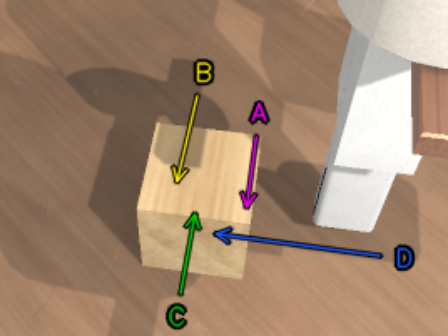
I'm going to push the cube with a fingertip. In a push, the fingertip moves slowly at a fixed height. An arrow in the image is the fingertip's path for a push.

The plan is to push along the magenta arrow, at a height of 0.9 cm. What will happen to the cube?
It slides, and turns clockwise by about 20° (seen from above).

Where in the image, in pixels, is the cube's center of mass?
(200, 202)

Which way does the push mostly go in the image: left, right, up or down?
down

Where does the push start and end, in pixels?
From (256, 135) to (246, 206)
